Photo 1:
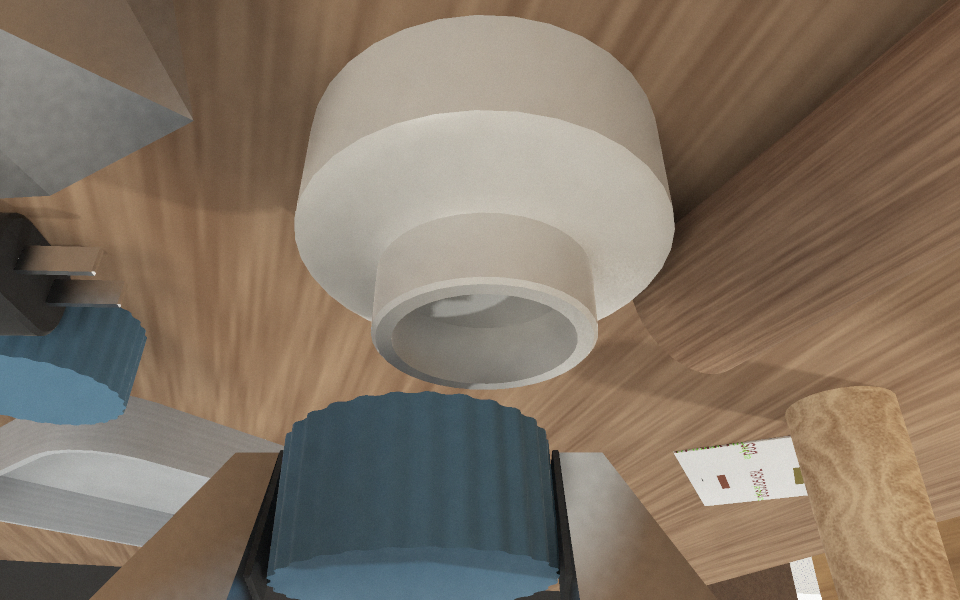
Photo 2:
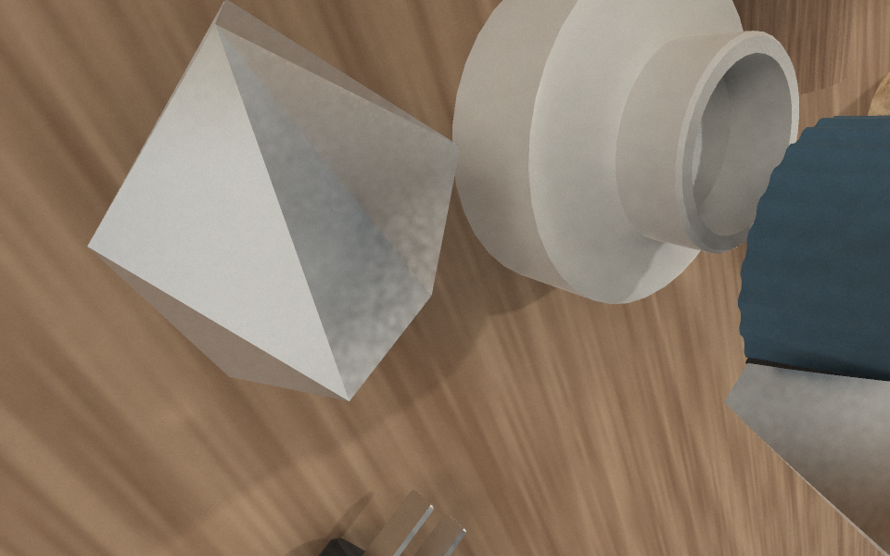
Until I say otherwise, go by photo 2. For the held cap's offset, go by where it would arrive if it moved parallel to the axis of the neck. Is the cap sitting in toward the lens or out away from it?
out

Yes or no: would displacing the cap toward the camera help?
Yes

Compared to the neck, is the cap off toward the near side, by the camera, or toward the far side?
Toward the far side, 2.5 mm.

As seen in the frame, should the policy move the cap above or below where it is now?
Above

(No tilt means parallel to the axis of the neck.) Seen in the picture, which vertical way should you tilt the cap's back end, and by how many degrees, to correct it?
Down, 3°

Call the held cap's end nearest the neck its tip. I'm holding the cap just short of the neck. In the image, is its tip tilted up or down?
Down
